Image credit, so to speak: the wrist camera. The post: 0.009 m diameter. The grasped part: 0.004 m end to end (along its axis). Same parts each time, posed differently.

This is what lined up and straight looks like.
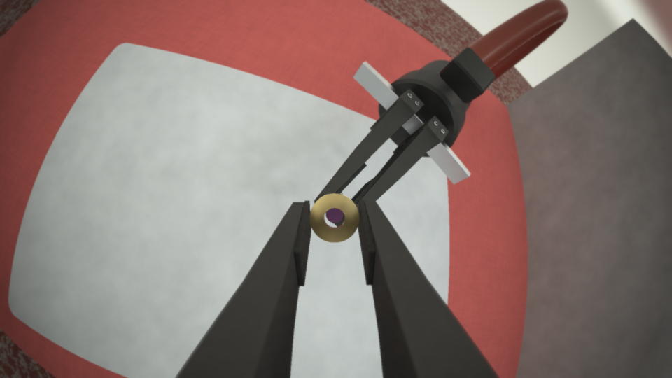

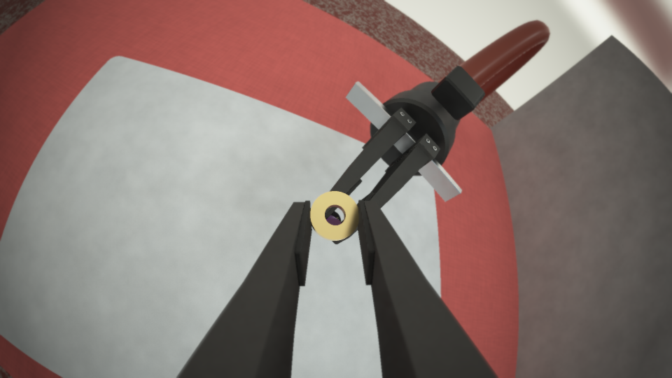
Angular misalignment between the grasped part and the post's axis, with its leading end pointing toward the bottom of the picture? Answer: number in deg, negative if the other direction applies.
14
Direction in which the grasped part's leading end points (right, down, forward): [-0.15, 0.30, 0.94]

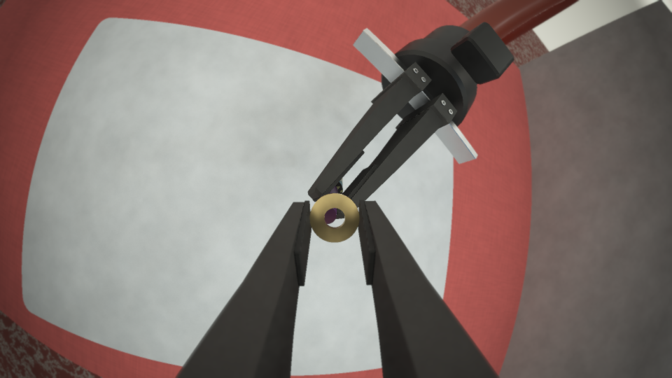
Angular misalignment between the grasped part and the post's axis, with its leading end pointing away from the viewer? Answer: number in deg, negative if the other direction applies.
12
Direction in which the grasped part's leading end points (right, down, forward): [0.00, -0.04, 1.00]

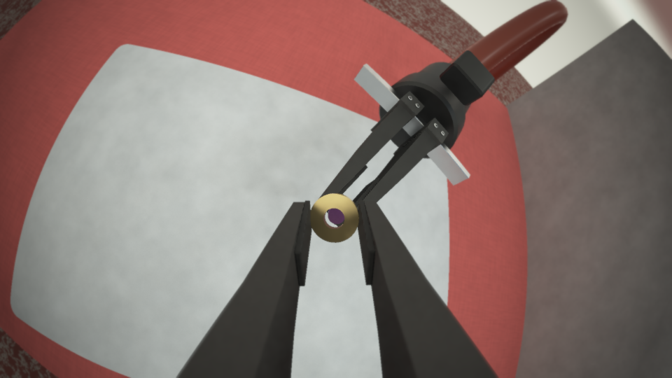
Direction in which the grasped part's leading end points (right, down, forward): [0.13, -0.06, 0.99]

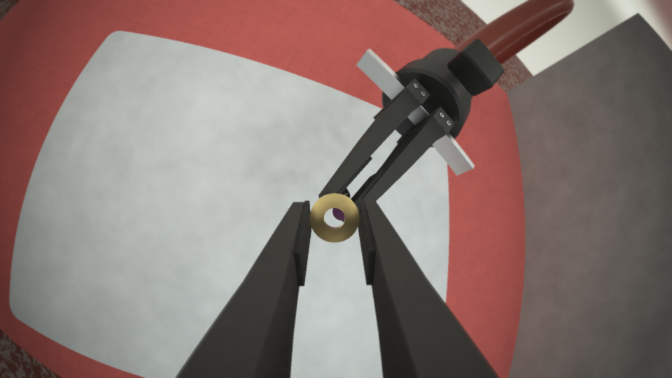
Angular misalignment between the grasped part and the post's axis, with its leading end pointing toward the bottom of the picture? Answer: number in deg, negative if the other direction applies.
4
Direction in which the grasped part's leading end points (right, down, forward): [0.00, -0.04, 1.00]

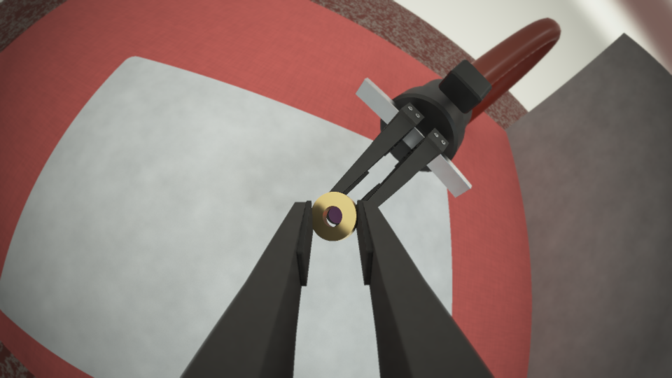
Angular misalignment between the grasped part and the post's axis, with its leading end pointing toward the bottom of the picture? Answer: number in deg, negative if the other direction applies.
5
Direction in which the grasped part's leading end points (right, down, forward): [0.37, 0.16, 0.91]

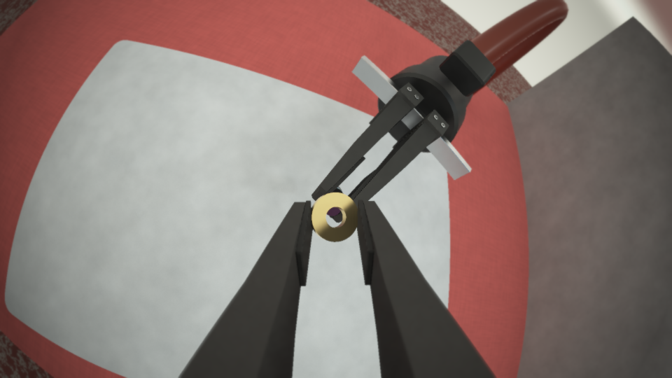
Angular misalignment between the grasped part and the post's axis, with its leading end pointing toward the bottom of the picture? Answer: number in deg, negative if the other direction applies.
7
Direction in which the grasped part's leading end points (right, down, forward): [-0.32, 0.08, 0.94]
